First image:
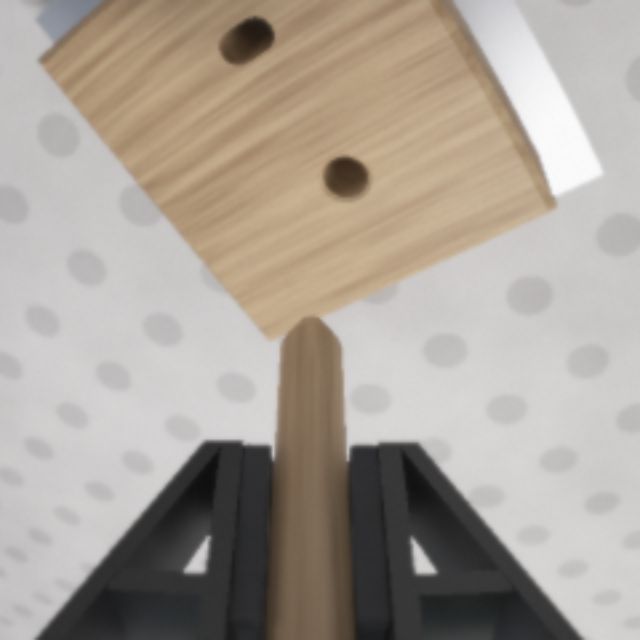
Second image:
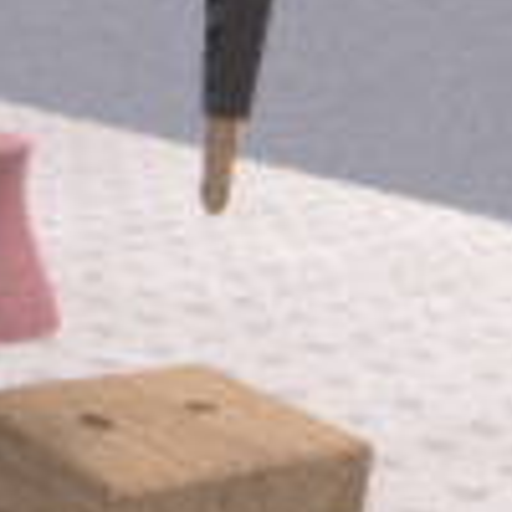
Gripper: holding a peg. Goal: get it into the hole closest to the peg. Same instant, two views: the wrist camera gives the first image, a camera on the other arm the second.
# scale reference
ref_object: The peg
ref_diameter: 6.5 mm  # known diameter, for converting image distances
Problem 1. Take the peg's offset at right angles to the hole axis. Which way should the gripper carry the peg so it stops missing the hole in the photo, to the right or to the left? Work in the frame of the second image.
It should carry it to the right.
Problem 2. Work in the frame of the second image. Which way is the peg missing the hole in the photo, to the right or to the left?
It's missing it to the left.
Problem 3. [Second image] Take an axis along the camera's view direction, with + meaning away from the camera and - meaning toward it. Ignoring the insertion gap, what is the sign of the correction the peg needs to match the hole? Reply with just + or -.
-
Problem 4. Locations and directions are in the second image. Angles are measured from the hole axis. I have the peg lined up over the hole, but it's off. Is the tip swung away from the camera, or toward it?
Toward the camera.
